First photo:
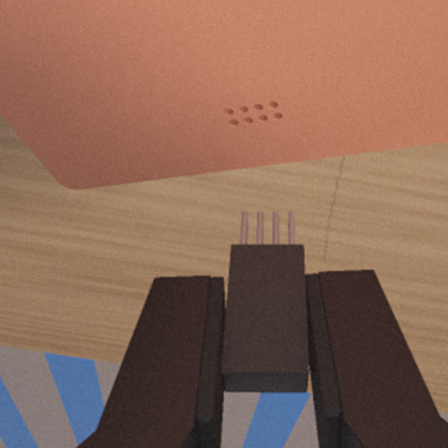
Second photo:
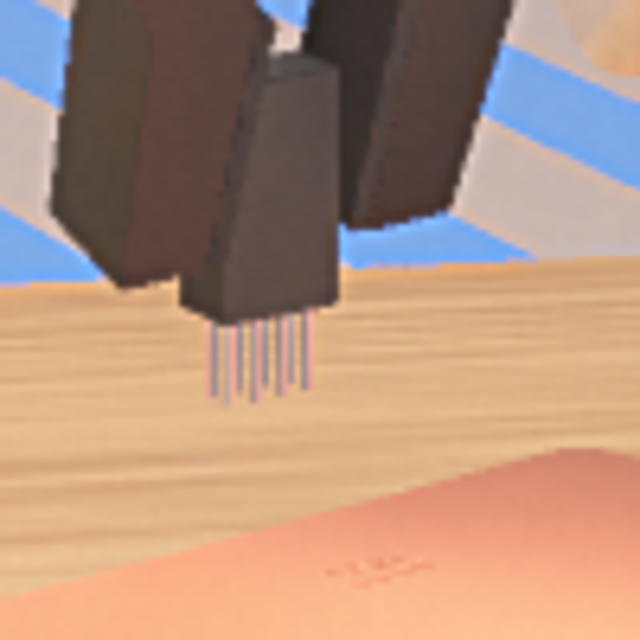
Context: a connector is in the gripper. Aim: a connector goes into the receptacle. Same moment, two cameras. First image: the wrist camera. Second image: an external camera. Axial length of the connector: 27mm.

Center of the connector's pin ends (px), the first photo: [268, 217]
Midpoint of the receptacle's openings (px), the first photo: [253, 114]
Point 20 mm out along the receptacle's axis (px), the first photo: [237, 213]
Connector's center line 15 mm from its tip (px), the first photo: [266, 300]
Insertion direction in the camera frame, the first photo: [0.09, -0.69, 0.71]
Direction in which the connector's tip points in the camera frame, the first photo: [0.01, -0.68, 0.73]
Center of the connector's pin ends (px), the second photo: [258, 393]
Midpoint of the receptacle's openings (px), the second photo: [379, 569]
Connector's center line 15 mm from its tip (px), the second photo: [259, 211]
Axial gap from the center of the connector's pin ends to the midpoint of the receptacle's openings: 11.1 mm
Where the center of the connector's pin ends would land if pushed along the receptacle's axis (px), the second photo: [251, 529]
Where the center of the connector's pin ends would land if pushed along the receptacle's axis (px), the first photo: [273, 166]

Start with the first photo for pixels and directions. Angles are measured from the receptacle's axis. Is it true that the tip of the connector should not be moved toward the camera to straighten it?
No

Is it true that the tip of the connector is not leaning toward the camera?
Yes

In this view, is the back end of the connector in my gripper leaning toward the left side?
No

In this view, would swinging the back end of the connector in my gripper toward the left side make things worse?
No

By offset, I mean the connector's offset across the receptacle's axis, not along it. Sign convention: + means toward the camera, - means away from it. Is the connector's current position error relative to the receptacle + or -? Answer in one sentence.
The error is -.

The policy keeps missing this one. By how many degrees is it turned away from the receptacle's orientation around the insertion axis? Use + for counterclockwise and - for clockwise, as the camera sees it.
-16°
